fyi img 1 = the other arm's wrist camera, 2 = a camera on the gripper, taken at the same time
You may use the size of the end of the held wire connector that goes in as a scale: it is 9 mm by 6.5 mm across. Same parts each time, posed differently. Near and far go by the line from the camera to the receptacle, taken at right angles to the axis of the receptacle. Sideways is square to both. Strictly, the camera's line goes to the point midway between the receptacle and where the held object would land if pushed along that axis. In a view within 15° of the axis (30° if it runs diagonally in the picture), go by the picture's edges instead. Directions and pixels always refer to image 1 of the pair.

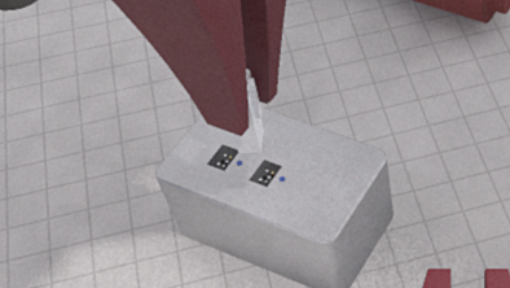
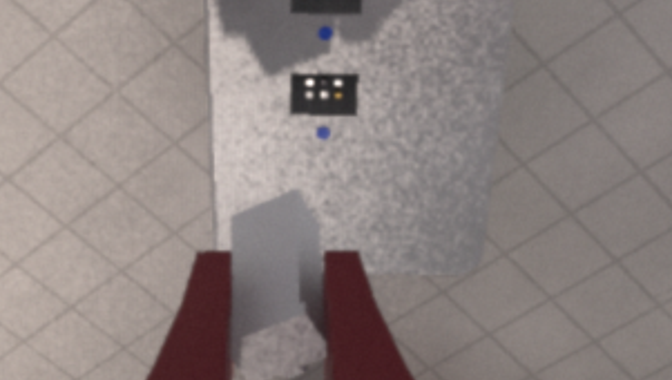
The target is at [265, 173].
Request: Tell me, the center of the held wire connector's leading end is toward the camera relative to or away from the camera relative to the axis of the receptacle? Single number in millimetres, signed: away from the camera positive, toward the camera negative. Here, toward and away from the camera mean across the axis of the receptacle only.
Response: -7

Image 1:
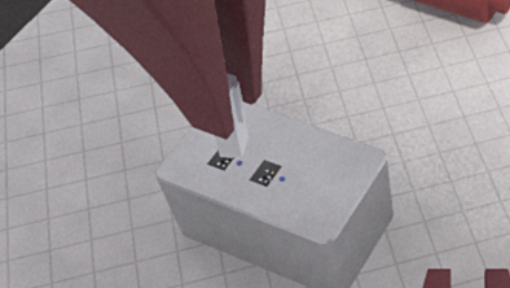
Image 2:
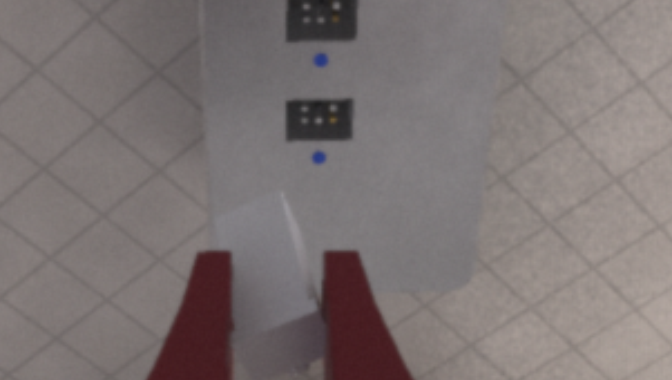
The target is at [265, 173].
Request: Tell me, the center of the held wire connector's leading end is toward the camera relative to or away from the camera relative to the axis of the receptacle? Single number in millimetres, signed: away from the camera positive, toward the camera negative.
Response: -7

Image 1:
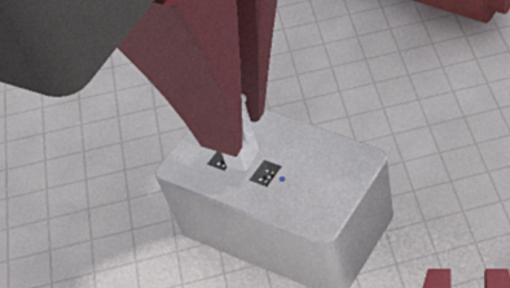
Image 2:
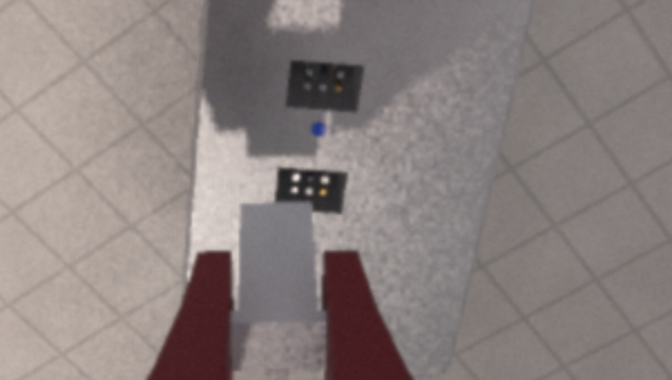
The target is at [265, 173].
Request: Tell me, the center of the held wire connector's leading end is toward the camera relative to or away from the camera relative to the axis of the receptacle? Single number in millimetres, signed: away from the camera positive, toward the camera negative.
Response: -2

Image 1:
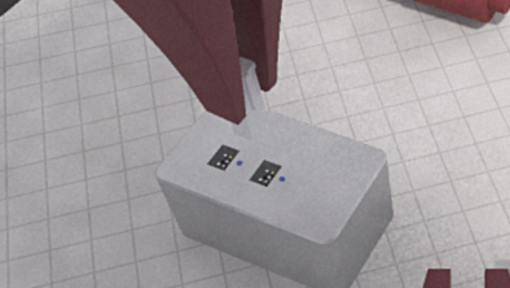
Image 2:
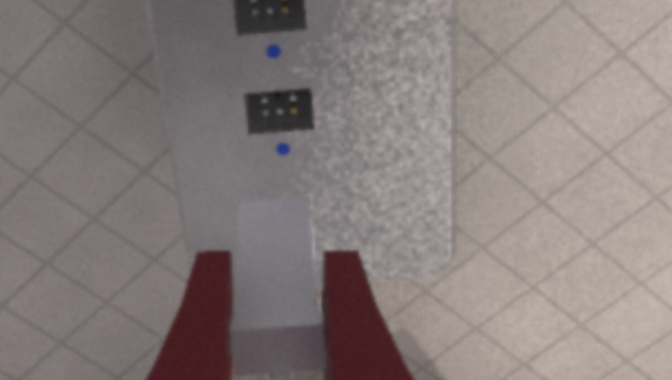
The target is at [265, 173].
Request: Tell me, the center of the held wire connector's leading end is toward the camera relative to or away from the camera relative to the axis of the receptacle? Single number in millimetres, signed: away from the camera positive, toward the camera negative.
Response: -1
